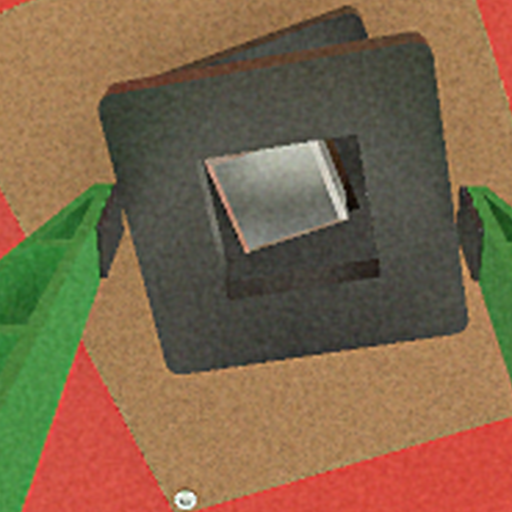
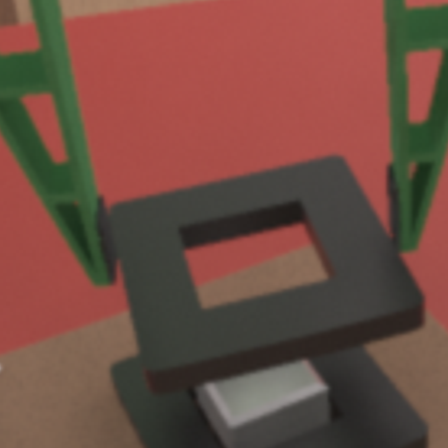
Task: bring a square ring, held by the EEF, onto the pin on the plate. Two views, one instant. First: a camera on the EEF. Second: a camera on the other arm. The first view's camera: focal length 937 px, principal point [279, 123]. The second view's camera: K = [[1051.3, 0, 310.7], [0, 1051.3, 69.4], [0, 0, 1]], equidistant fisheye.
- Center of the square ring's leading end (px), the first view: [290, 203]
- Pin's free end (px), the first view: [276, 192]
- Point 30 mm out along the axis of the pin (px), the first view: [274, 261]
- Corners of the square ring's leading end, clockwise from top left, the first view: [101, 84], [425, 28], [463, 312], [173, 355]
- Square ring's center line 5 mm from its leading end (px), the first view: [290, 214]
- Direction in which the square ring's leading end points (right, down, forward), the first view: [0.01, -0.35, 0.94]
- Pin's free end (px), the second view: [256, 370]
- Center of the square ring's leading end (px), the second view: [257, 275]
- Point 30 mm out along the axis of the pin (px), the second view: [241, 272]
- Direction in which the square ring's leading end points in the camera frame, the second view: [0.07, 0.87, 0.49]
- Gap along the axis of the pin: 21.8 mm
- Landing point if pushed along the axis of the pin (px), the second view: [267, 345]
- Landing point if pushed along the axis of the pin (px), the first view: [290, 158]
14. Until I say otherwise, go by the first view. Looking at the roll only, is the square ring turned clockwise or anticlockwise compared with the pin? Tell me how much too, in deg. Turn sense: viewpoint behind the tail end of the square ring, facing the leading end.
10.6° clockwise
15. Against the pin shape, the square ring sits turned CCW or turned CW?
CW
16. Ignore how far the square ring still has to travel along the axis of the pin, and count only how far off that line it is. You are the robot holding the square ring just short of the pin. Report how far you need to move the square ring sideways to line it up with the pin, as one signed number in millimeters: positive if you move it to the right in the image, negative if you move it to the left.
-2.9 mm
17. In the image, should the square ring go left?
Yes
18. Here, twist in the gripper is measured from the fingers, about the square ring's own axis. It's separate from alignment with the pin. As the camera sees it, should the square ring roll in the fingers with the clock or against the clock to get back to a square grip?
with the clock
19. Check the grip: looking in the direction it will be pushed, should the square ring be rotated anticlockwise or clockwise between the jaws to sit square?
It should be rotated clockwise between the jaws.
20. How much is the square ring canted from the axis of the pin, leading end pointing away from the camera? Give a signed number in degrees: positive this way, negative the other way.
0.0
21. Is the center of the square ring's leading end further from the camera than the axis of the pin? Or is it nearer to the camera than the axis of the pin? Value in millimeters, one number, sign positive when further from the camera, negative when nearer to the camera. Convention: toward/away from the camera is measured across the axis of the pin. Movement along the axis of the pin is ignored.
-8.0
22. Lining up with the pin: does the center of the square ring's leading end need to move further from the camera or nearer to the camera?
Further
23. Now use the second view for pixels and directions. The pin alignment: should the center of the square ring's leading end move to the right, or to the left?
Left
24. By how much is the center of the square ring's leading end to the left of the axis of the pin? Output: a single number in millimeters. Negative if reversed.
-3.3
